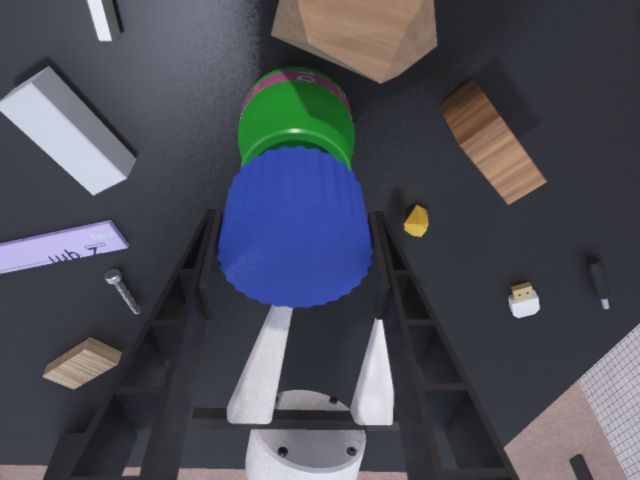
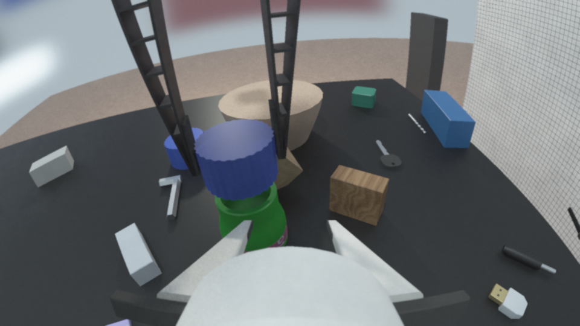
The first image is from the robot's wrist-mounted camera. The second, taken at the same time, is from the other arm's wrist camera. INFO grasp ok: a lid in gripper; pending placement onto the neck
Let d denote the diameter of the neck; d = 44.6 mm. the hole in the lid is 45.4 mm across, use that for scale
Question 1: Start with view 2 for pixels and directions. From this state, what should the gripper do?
It's lined up and straight, so push it straight on.
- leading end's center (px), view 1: (296, 204)
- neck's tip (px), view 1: (296, 180)
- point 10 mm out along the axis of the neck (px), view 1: (296, 195)
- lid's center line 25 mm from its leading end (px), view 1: (295, 252)
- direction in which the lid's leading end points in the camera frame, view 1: [-0.04, -0.69, 0.73]
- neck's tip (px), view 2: (245, 192)
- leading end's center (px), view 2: (241, 174)
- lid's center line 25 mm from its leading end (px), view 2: (234, 142)
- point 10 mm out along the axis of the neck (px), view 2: (242, 181)
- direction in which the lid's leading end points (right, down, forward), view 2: [0.07, 0.81, 0.58]
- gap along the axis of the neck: 16 mm
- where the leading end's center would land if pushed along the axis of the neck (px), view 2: (245, 192)
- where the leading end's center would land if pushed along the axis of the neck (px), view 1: (296, 180)
